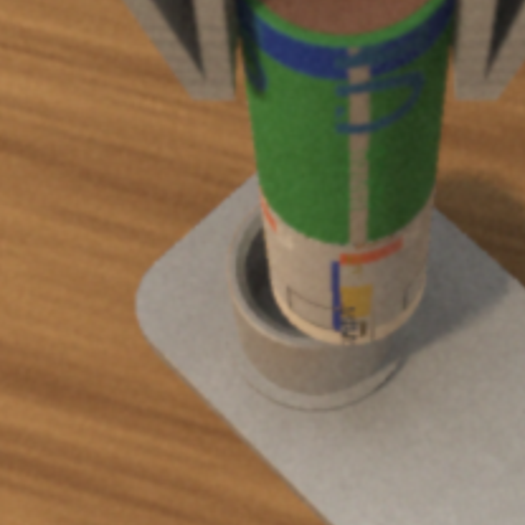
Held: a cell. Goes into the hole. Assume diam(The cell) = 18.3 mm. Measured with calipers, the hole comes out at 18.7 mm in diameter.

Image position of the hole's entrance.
(313, 263)
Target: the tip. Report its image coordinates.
(348, 273)
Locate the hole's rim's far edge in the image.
(312, 200)
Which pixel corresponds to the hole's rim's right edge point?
(382, 262)
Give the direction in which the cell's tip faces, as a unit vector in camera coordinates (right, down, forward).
[0.01, 0.47, 0.88]
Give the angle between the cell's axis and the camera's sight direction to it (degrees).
23
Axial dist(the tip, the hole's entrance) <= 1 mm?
no
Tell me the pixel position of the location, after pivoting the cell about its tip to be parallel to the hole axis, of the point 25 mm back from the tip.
(348, 184)
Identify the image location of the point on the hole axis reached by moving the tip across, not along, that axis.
(310, 196)
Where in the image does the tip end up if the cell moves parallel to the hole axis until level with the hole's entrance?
(347, 334)
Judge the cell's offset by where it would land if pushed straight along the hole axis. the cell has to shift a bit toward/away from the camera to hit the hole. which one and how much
away, 10.1 mm
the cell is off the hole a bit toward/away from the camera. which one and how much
toward, 10.1 mm
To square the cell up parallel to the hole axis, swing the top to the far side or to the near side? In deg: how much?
2° to the near side
